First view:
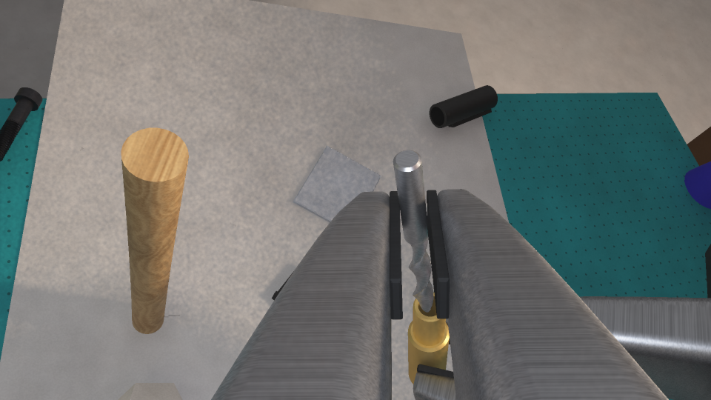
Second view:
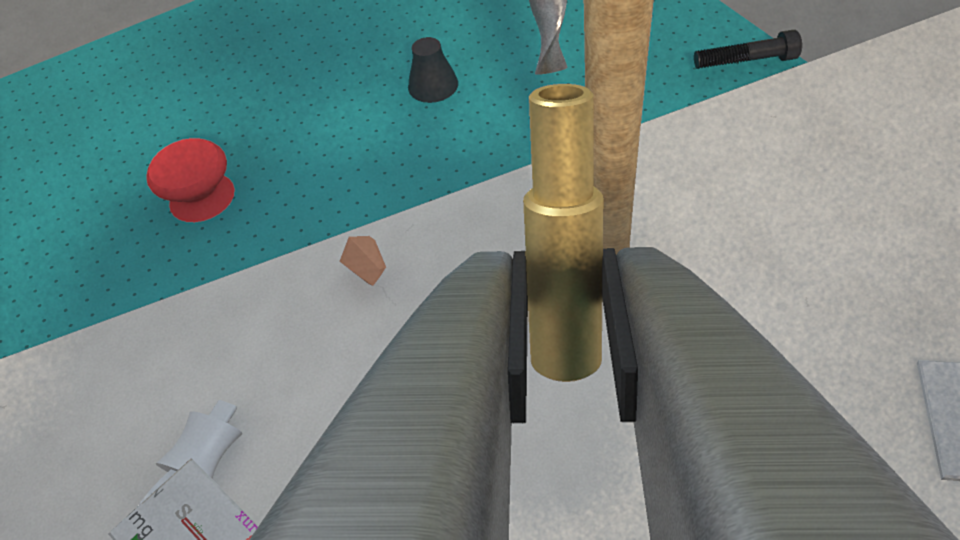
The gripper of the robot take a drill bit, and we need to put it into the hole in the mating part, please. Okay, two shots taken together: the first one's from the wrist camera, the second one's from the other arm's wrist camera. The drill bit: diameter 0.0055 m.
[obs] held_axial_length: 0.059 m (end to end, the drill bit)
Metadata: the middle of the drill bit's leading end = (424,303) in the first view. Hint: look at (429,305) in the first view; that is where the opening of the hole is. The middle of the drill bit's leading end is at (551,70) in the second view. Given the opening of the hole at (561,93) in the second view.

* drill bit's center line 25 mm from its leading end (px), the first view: (418,253)
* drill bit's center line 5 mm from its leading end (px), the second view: (549,34)
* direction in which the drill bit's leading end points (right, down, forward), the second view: [0.09, 0.89, 0.44]
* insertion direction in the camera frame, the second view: [0.07, 0.86, 0.50]
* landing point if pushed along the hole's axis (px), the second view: (551,90)
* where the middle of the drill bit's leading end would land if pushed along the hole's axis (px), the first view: (424,308)
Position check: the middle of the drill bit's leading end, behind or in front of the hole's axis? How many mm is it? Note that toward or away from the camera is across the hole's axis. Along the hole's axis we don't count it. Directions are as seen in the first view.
1 mm in front
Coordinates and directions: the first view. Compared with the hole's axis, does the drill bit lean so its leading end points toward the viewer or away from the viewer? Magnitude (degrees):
1 deg away
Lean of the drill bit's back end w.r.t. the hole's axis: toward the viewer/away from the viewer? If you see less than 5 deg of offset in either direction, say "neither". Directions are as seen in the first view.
neither
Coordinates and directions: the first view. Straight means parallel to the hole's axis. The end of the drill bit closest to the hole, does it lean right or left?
It leans right.
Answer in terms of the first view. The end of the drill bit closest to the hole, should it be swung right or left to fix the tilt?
It should be swung left.
